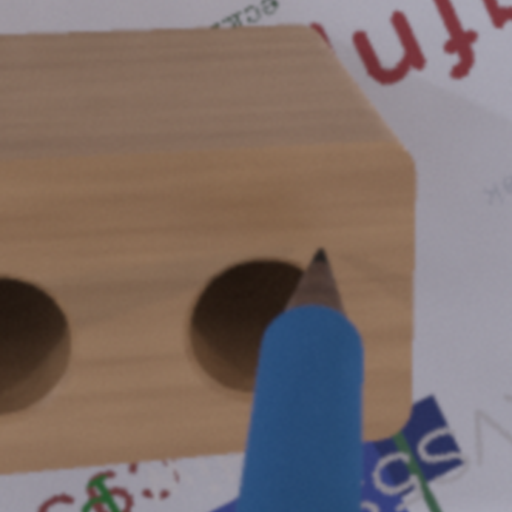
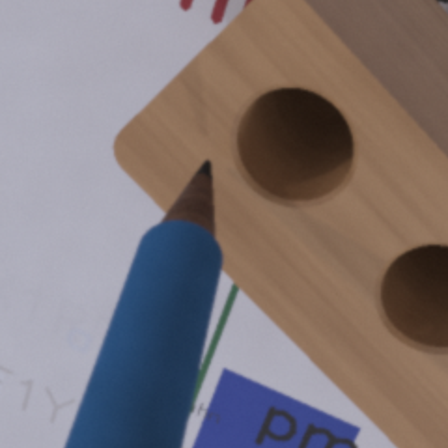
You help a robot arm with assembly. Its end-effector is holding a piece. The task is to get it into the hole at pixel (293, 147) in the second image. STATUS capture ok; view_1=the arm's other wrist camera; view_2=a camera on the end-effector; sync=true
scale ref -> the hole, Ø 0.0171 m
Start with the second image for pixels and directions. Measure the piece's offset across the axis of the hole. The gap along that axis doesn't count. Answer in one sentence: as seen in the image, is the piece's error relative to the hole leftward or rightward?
Its error is leftward.

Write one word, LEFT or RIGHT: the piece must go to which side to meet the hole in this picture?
RIGHT

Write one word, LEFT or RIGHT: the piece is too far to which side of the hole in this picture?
LEFT

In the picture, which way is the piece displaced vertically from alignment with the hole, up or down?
Down

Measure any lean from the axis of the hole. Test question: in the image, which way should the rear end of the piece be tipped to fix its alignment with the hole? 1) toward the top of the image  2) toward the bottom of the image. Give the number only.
1

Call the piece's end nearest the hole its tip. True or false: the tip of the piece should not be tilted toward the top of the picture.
True

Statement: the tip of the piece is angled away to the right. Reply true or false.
false
